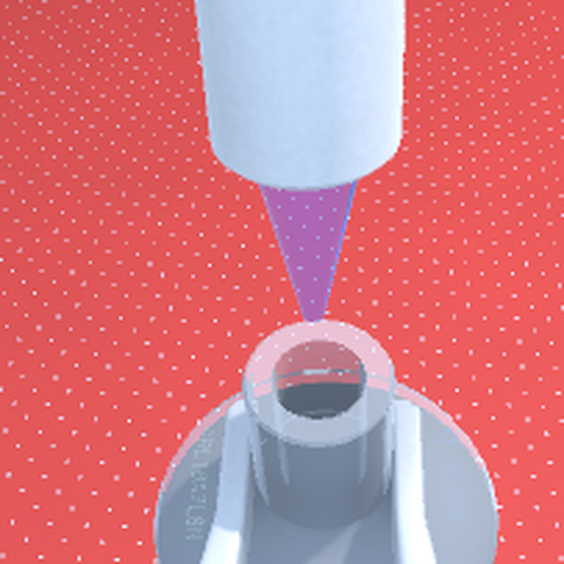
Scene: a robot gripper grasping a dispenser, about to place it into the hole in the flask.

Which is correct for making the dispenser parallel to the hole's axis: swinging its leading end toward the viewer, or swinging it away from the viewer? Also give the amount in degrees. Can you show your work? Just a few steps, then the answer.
Leading end at (313, 315)
30 mm back along its center line: (301, 30)
If it were straight, that would be at (299, 72)
The difference has a component of 48.5 px away from the viewer
At about 8.07 px/mm, that's 48.5 / 8.07 = 6.0 mm
Its back end leans asin(6.0 / 30) = 12° that way, so its leading end points toward the viewer
Answer: away, 12°
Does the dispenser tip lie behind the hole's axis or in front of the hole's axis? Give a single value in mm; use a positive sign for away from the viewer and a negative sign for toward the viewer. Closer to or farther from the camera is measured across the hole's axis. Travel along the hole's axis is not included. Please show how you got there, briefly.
Leading end at (313, 315), hole at (318, 378)
Gap along the axis ≈ 18.7 mm
Pushed straight in, it lands at (319, 418)
Its miss has a component of 39.6 px toward the viewer
Scale that way ≈ 7.32 px/mm
Offset = 39.6 / 7.32 = 5.4 mm
Answer: -5.4
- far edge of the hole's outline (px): (316, 340)
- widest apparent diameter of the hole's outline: 95 px
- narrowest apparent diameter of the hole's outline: 78 px
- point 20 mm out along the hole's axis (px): (312, 265)
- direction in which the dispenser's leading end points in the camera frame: [0.01, 0.77, 0.64]
